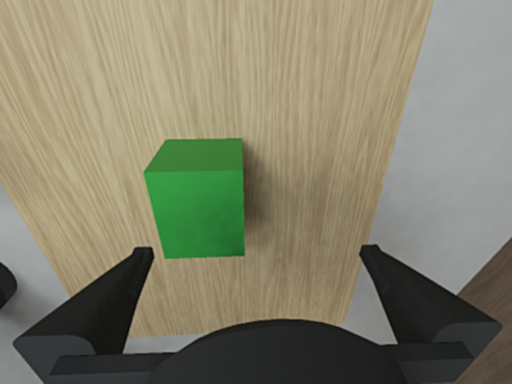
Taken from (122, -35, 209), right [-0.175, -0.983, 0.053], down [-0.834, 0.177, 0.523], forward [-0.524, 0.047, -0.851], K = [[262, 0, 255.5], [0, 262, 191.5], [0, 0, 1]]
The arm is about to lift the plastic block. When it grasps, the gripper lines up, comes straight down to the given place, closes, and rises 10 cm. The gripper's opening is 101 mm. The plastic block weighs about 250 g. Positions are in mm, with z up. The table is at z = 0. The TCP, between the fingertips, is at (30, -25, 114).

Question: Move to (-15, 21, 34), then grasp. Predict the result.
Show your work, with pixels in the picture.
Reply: Open fingertips: (147, 230) and (267, 229)
Their height above the table: 34 mm
Way in: clear.
The fingers overlap it by 25 mm from their tips.
Width at the pads: 61 mm
Once gripped, the pads press on it head-on.
Weight: about 250 g
Center of mass: (204, 196), 31 mm horizontally from the middle of where it's gripped
The pads can hold that.
Answer: It's held firmly, and lifts cleanly.
